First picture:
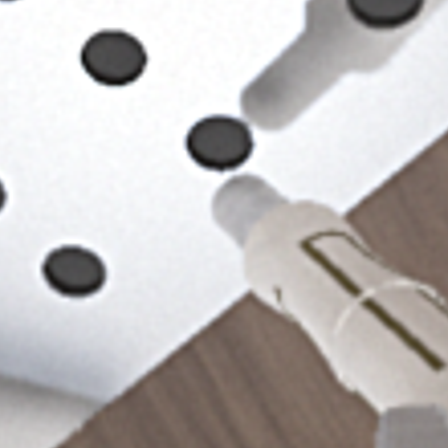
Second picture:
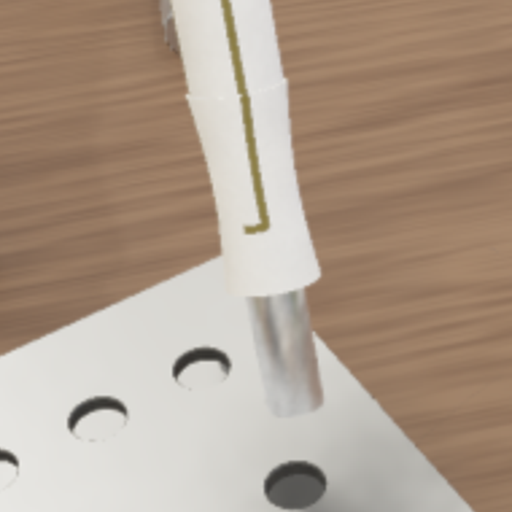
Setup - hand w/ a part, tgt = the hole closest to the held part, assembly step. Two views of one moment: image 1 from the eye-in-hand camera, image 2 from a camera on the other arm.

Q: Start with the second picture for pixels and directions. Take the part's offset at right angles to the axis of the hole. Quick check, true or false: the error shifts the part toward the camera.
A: False
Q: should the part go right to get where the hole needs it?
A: no
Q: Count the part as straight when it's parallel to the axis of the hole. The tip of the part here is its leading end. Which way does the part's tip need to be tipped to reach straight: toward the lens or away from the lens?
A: Away from the lens, by 27°.
